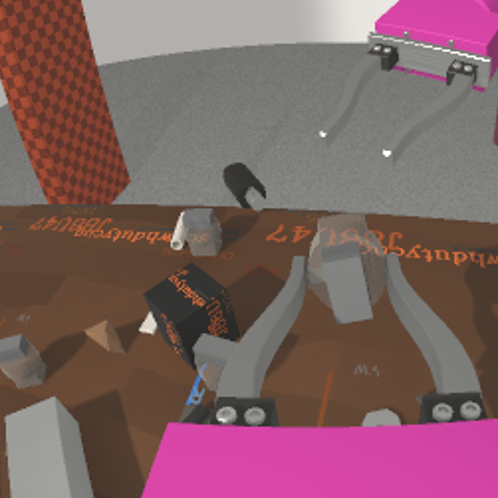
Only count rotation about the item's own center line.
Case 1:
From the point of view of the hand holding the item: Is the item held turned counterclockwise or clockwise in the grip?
counterclockwise

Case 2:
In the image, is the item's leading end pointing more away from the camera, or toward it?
away

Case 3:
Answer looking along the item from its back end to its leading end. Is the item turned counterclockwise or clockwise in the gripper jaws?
counterclockwise
